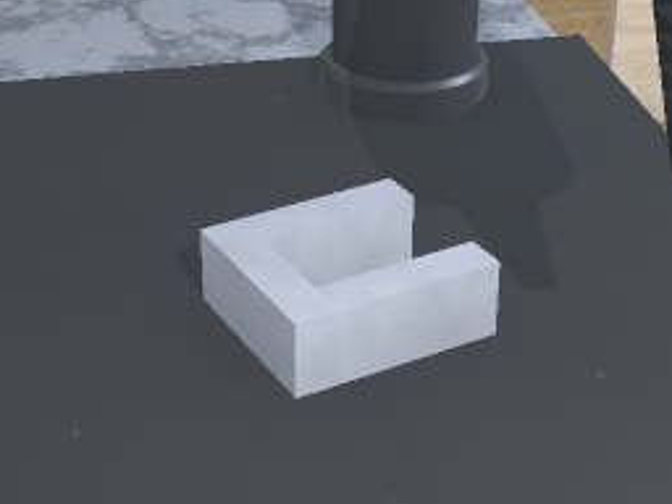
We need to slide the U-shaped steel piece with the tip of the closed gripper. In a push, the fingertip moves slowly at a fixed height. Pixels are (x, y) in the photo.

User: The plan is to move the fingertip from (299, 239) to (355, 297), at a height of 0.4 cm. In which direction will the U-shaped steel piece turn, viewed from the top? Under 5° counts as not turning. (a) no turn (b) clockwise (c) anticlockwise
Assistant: b
